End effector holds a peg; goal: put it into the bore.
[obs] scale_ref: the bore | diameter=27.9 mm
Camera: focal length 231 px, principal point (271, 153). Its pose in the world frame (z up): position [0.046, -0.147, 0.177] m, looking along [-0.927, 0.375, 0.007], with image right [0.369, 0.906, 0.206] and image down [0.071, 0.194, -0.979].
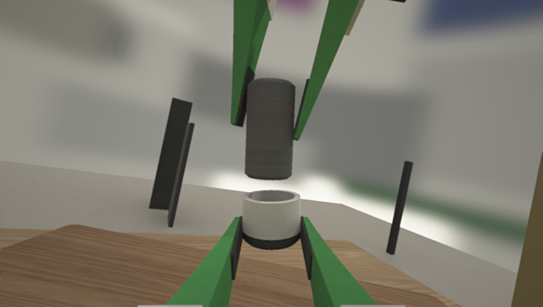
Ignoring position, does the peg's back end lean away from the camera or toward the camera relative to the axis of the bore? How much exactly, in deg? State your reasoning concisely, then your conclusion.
If it were straight, the peg would be seen about 81° from end-on
It's seen about 82° from end-on
Its back end leans 82 - 81 = 1° away from the camera, so its tip points toward the camera
So: 1° away
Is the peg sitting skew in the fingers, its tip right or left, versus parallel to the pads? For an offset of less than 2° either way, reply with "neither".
right
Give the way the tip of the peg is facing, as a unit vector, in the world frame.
[0.02, 0.17, -0.98]
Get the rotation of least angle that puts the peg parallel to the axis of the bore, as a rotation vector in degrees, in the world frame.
[2, 0, 0]
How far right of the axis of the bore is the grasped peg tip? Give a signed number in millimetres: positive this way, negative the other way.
-2.0
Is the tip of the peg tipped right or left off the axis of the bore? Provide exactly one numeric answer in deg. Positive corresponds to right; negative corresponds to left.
-2
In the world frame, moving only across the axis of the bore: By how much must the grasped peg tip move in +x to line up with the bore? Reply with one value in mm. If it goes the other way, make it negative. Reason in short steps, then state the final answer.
Move right ≈ 2.0 mm, along [0.36, 0.91, 0.21]
Move away from the camera ≈ -0.2 mm, along [-0.93, 0.36, 0.06]
x: 2.0 × 0.36 + -0.2 × -0.93 = 0.9 mm
So: 0.9
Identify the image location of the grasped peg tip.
(268, 177)
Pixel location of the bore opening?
(271, 195)
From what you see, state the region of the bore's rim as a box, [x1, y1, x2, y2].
[247, 190, 295, 201]
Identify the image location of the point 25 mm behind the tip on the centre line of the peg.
(269, 134)
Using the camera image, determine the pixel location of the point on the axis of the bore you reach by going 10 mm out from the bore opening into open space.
(271, 178)
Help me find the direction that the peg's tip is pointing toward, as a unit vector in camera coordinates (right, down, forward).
[-0.04, 1.00, 0.04]
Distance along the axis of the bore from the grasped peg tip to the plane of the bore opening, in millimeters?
10.9 mm
